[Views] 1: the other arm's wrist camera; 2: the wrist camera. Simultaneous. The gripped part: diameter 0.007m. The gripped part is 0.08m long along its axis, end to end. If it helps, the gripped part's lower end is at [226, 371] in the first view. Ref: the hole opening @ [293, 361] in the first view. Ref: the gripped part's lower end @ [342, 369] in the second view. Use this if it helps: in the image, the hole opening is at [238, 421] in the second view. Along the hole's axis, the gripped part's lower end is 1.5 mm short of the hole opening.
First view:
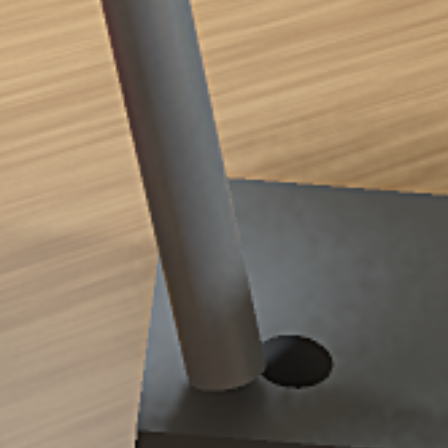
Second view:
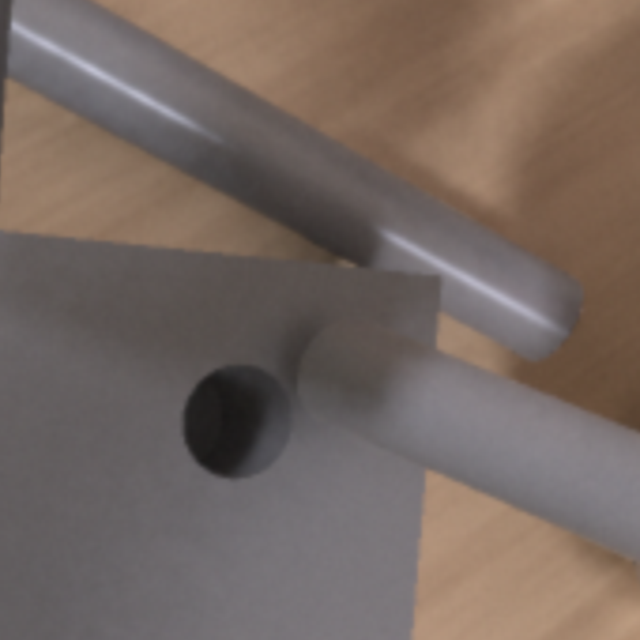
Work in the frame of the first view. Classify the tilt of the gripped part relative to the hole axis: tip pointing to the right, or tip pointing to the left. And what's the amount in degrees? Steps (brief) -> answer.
Tip at [226, 371]
30 mm back along its center line: [155, 44]
If it were straight, that would be at [253, 81]
The difference has a component of 106.6 px to the left
At about 12.79 px/mm, that's 106.6 / 12.79 = 8.3 mm
Its tail end leans asin(8.3 / 30) = 16° that way, so its tip points to the right
=> 16 degrees right
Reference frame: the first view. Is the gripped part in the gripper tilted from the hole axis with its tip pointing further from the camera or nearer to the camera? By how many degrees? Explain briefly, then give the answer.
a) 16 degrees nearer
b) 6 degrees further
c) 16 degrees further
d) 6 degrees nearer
If it were straight, the gripped part would be seen about 48° from end-on
It's seen about 64° from end-on
Its tail end leans 64 - 48 = 16° further from the camera, so its tip points nearer to the camera
=> a
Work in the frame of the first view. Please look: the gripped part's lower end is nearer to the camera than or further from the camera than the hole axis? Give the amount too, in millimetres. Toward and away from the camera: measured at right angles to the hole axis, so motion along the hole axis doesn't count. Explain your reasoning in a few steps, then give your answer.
The first view: tip at [226, 371], hole at [293, 361]
The second view: tip at [342, 369], hole at [238, 421]
Let g be the gap along the axis, d the offset away from the first view's camera, and s the offset to the right in the first view
s ≈ -5.7 mm
In the first view it looks -1.6 mm out along the axis: 0.75 g + 0.67 d + 0.02 s = -1.6
In the second view it looks -3.7 mm across the axis (down is positive): 1.0 d - 0.05 s = -3.7
Solving: g = 1.6 mm, d = -4.0 mm
=> 4.0 mm nearer
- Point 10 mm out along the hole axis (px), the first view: [303, 275]
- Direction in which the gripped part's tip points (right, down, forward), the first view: [0.20, 0.90, 0.38]
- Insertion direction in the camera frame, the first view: [-0.06, 0.77, 0.63]
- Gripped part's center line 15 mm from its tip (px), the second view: [505, 439]
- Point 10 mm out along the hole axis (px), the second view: [312, 425]
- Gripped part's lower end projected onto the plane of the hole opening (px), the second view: [331, 369]
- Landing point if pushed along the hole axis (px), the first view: [225, 383]
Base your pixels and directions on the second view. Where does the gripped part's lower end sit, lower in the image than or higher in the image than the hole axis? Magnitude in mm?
3.5 mm higher
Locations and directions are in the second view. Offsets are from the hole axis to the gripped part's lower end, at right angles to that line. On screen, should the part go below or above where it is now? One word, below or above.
below
